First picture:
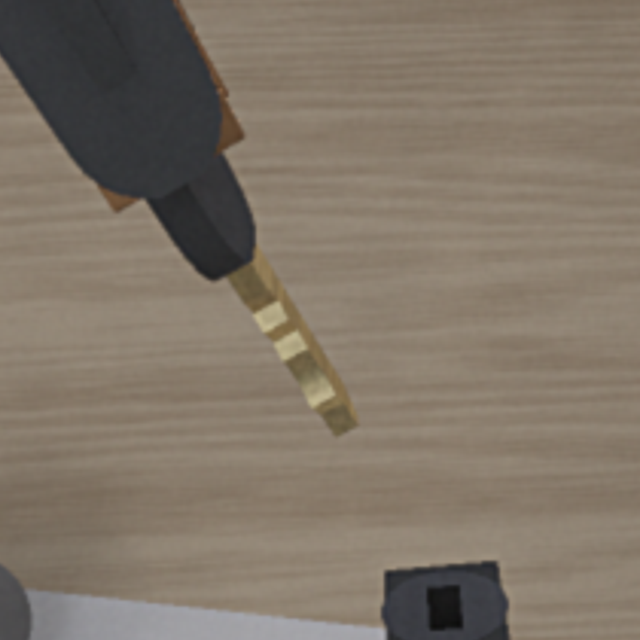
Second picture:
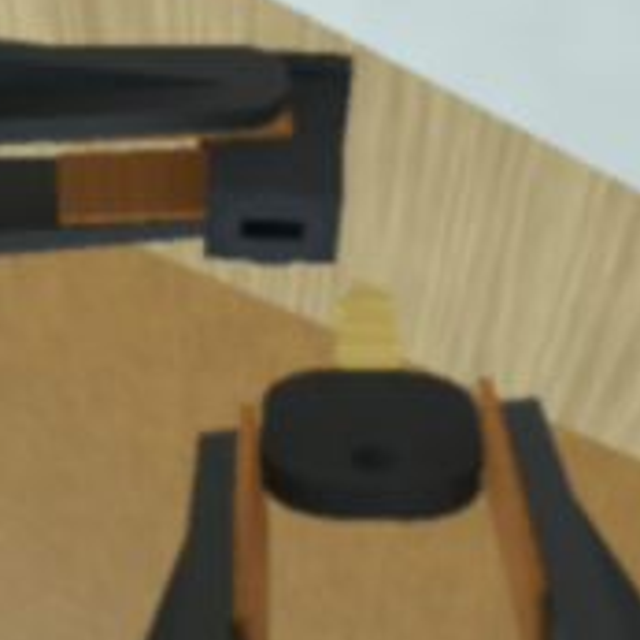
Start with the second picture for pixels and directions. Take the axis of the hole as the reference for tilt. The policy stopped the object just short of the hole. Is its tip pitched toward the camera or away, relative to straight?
Its tip is pitched away from the camera.
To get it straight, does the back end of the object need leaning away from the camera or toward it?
Away from the camera
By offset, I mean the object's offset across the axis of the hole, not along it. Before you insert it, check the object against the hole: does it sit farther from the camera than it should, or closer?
Closer
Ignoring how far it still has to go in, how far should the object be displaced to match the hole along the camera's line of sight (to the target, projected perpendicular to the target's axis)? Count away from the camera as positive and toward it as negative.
+7 mm
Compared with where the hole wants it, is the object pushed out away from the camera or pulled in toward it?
Pulled in
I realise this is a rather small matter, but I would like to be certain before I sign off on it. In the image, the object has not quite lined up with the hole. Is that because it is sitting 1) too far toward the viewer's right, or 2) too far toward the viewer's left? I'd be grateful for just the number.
1
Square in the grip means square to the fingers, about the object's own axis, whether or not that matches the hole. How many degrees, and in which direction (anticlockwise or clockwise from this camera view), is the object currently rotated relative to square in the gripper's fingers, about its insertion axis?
8°, clockwise
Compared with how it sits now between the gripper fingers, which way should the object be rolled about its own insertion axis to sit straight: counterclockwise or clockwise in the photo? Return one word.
counterclockwise
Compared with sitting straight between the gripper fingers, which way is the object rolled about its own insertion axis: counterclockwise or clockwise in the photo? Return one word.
clockwise
